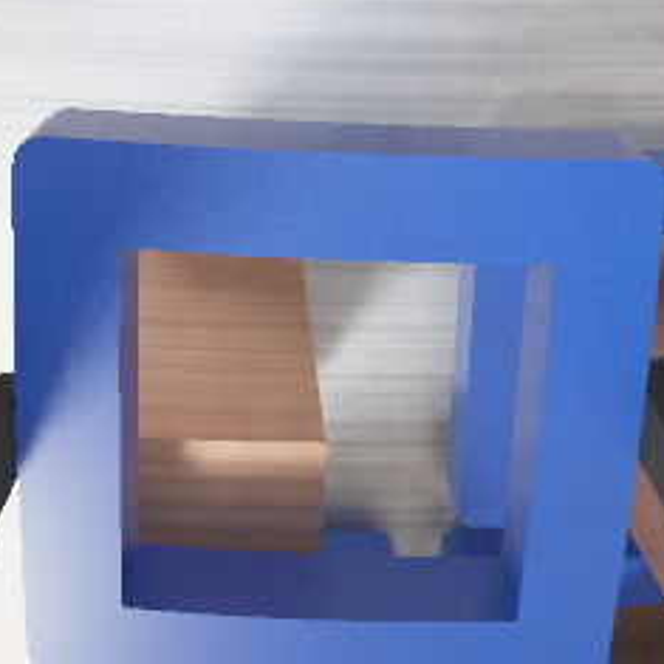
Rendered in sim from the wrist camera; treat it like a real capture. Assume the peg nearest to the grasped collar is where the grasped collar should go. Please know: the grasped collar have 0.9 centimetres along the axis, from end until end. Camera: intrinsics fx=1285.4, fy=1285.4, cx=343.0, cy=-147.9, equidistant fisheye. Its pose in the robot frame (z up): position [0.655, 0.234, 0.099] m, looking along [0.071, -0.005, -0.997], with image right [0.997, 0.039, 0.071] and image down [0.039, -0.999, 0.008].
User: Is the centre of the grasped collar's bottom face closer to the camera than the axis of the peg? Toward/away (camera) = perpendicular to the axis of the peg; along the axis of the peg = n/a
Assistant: yes

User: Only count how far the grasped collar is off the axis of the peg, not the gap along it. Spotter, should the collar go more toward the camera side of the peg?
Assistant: No

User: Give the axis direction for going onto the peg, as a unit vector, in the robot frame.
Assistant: [0.00, 0.00, -1.00]

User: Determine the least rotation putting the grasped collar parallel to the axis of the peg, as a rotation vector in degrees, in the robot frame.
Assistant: [0, 3, 0]

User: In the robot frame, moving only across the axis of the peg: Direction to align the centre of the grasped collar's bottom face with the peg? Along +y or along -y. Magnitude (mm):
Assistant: -y, 12.9 mm

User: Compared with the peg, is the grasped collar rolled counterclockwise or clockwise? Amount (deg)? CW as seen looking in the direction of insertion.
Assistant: 0°

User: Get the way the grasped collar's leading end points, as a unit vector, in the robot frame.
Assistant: [0.05, 0.00, -1.00]

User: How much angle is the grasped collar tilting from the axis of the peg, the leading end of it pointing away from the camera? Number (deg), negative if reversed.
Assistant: 0

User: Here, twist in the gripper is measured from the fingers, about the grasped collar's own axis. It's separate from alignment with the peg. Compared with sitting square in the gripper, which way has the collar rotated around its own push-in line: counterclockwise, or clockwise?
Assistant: It has rotated clockwise, by 4 degrees.

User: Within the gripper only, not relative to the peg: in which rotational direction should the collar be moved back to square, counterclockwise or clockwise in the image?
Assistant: Counterclockwise

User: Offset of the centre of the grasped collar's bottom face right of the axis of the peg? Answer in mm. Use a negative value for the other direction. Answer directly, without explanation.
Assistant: 9.0

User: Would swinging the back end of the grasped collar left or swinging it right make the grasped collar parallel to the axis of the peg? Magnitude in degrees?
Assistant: right, 3°

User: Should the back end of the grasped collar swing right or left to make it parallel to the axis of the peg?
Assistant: right
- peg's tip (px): [206, 539]
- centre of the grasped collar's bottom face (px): [327, 396]
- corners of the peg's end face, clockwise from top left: [89, 434], [326, 442], [318, 631], [95, 623]
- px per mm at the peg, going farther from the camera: 11.1
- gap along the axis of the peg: 1.2 mm
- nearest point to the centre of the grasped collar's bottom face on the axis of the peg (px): [206, 547]
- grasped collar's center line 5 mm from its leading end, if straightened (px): [332, 426]
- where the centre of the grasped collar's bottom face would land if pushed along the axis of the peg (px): [326, 389]
